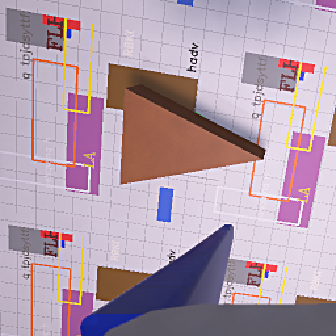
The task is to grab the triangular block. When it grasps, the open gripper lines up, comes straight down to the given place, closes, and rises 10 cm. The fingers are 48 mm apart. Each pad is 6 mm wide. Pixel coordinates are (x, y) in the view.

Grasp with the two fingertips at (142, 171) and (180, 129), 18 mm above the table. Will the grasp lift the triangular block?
No.
